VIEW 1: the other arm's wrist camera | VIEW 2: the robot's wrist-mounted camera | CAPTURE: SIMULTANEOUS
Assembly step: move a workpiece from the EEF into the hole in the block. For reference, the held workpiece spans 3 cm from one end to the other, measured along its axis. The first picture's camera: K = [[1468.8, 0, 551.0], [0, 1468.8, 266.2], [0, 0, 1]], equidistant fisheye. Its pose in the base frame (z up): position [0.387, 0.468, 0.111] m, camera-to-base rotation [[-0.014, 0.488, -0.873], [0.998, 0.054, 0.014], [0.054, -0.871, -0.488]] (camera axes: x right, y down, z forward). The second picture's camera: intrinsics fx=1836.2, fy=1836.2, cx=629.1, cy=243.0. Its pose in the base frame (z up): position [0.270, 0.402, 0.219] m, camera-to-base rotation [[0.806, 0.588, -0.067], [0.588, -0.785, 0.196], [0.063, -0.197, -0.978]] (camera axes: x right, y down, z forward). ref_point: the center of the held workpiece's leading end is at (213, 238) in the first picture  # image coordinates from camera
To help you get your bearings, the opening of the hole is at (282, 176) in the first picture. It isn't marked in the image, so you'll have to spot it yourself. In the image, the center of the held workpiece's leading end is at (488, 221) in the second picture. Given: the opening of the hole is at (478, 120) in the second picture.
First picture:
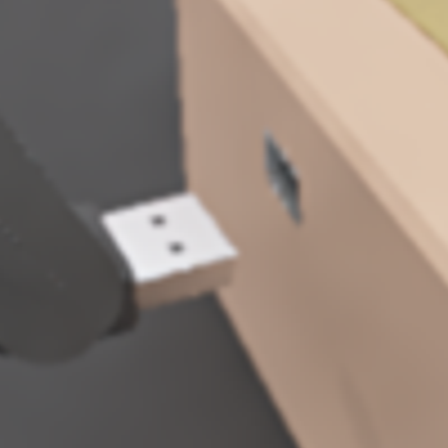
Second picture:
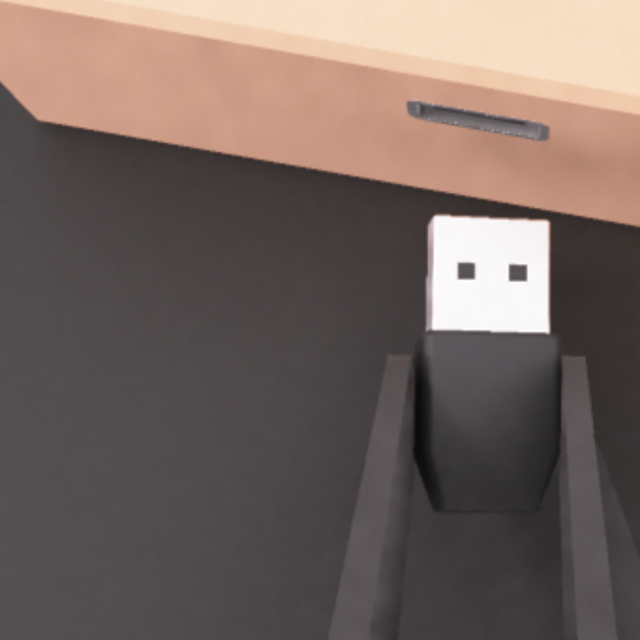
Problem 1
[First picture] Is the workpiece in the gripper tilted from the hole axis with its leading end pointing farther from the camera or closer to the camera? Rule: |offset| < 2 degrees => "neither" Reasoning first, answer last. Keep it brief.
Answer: If it were straight, the workpiece would be seen about 79° from end-on
It's seen about 71° from end-on
Its back end leans 79 - 71 = 8° closer to the camera, so its leading end points farther from the camera
So: farther
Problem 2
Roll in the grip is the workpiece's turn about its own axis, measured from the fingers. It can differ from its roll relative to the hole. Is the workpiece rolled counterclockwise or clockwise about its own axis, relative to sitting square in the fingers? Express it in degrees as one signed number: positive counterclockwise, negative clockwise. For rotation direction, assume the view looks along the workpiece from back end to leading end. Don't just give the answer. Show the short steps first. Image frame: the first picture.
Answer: Across its leading end, its midline runs from (213, 253) to (214, 222)
Square in the fingers, that would run from (215, 255) to (212, 220)
So it's rolled about 11° clockwise
So: -11
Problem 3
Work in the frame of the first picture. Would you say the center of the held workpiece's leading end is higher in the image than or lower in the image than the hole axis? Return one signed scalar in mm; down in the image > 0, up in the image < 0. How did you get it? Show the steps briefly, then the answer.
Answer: Leading end at (213, 238), hole at (282, 176)
Gap along the axis ≈ 9.1 mm
Pushed straight in, it lands at (290, 225)
Its miss has a component of 49.0 px down in the image
Scale that way ≈ 8.75 px/mm
Offset = 49.0 / 8.75 = 5.6 mm
So: 5.6
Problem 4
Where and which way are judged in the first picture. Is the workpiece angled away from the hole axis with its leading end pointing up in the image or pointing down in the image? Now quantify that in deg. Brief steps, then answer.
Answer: Leading end at (213, 238)
10 mm back along its center line: (131, 260)
If it were straight, that would be at (127, 253)
The difference has a component of 7.4 px down in the image
At about 9.06 px/mm, that's 7.4 / 9.06 = 0.8 mm
Its back end leans asin(0.8 / 10) = 5° that way, so its leading end points up in the image
So: up, 5 degrees
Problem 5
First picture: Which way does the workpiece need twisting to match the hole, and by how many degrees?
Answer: Counterclockwise, 11°
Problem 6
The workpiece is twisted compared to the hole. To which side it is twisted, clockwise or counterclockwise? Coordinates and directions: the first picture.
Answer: Clockwise
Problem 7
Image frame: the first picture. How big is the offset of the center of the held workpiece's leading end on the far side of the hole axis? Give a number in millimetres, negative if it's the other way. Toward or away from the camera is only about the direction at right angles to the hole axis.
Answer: -0.1
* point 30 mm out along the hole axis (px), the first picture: (23, 219)
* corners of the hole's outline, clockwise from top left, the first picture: (266, 134), (297, 179), (299, 220), (267, 174)
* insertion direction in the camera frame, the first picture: [0.90, -0.17, 0.40]
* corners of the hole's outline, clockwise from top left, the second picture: (415, 102), (540, 124), (539, 138), (417, 116)
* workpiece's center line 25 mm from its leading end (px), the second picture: (486, 464)
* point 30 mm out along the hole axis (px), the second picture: (423, 411)
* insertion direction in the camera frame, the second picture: [0.16, -0.96, 0.20]
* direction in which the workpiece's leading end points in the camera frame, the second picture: [0.00, -0.98, 0.19]
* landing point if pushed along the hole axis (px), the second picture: (504, 137)
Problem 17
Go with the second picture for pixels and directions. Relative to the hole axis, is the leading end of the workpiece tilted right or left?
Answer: left
